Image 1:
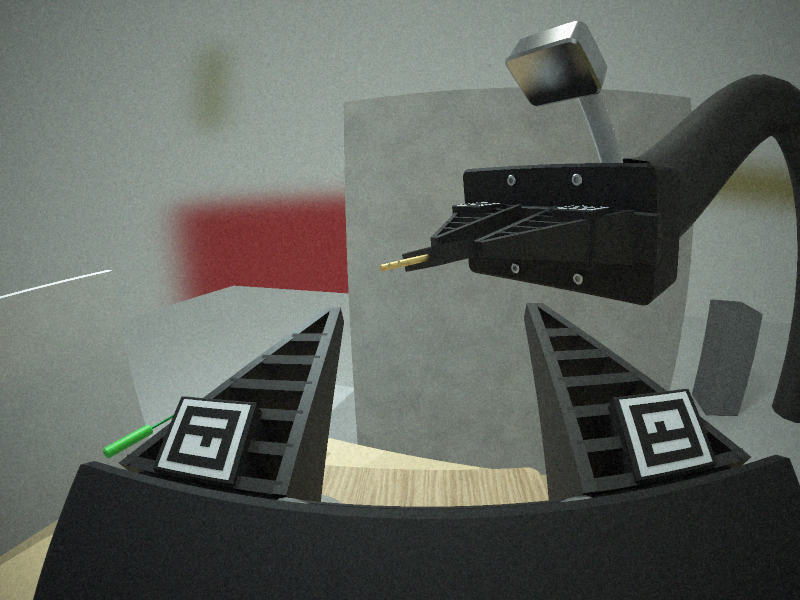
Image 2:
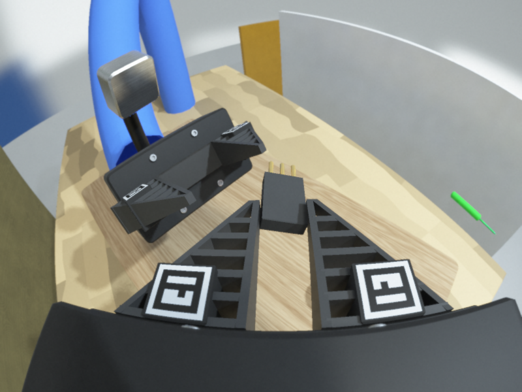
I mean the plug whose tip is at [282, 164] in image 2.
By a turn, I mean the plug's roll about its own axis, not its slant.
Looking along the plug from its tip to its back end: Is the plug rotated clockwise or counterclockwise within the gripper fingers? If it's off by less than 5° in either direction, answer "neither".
counterclockwise
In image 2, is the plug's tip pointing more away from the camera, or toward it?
away
